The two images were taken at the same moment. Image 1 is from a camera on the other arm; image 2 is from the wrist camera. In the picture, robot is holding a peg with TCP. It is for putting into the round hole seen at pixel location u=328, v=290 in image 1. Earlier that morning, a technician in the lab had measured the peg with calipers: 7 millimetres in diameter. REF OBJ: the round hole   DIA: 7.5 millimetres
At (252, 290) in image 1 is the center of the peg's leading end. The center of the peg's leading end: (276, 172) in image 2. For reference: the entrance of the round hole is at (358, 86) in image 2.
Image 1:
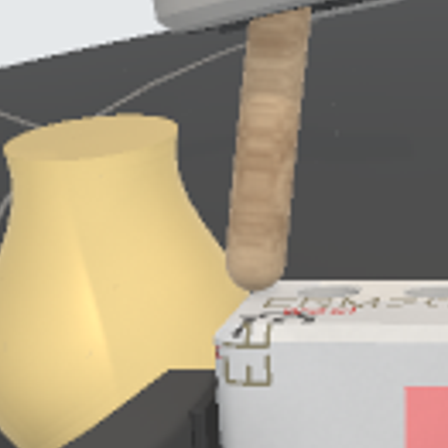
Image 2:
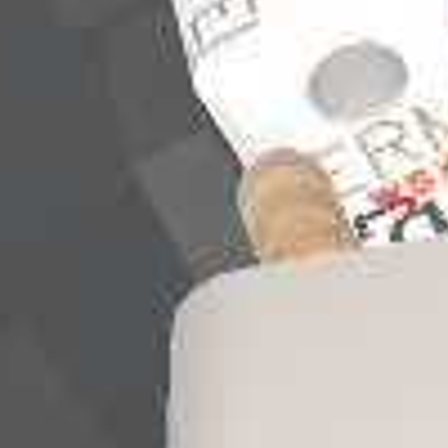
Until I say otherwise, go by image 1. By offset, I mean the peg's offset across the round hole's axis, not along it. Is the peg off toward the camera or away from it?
toward
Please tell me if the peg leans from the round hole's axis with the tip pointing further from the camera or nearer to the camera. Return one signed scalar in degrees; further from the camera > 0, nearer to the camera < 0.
-6.5
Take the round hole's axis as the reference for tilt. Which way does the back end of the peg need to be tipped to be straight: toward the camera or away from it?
The back end needs to be tipped toward the camera.
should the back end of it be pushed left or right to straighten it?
left
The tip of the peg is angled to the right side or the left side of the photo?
It is angled to the left side.
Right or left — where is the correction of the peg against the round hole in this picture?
Right
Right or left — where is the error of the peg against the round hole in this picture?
Left
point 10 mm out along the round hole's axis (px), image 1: (326, 207)
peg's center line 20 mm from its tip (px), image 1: (269, 119)
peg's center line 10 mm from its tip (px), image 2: (306, 245)
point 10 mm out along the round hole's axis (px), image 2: (388, 175)
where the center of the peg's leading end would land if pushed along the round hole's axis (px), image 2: (274, 166)
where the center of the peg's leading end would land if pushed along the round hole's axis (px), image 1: (253, 296)
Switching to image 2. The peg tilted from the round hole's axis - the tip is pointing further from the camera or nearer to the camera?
further
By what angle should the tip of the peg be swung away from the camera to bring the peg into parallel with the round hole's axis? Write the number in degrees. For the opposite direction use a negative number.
-8.5
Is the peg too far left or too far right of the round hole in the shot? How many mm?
Left, 8 mm
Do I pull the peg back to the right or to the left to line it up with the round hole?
right
